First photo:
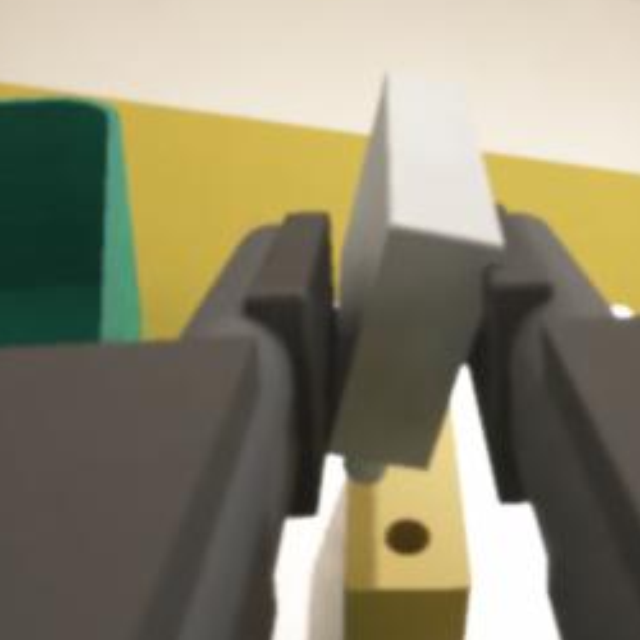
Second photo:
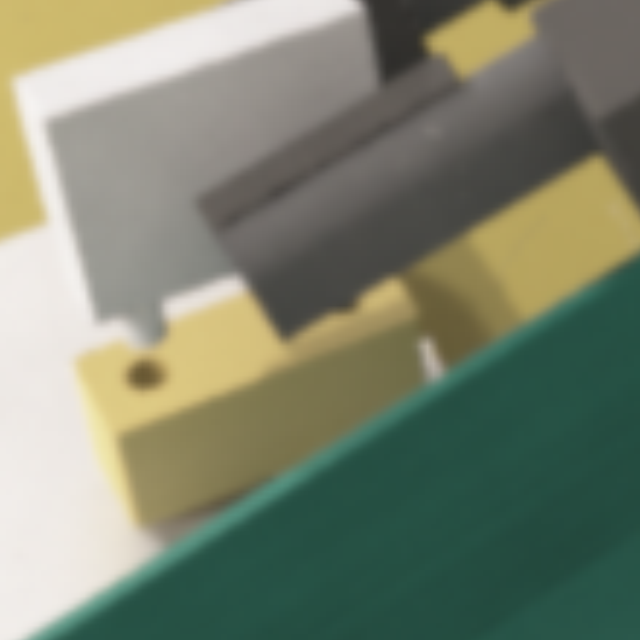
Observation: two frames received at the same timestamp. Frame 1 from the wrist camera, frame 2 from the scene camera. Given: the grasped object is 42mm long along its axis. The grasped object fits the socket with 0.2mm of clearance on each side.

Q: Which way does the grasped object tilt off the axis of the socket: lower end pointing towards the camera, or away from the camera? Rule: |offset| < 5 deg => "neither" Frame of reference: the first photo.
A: neither
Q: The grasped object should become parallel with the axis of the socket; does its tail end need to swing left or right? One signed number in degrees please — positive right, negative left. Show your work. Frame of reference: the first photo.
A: Lower end at (363, 394)
30 mm back along its center line: (412, 224)
If it were straight, that would be at (368, 216)
The difference has a component of 44.0 px right
At about 7.51 px/mm, that's 44.0 / 7.51 = 5.9 mm
Its tail end leans asin(5.9 / 30) = 11° that way, so its lower end points left
Answer: -11
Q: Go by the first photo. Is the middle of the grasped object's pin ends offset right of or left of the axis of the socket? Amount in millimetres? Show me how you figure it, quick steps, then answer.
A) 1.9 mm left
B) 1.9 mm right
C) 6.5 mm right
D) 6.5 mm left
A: Lower end at (363, 394), socket at (404, 460)
Gap along the axis ≈ 12.6 mm
Pushed straight in, it lands at (362, 459)
Its miss has a component of 42.0 px left
Scale that way ≈ 6.45 px/mm
Offset = 42.0 / 6.45 = 6.5 mm
Answer: D
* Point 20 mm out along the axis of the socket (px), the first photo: (410, 355)
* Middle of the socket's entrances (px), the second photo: (244, 336)
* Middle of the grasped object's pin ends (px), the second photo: (248, 302)
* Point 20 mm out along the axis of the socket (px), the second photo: (224, 236)
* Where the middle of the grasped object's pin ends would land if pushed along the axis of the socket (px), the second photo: (260, 365)
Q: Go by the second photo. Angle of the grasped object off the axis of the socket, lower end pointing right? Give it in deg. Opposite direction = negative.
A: 1
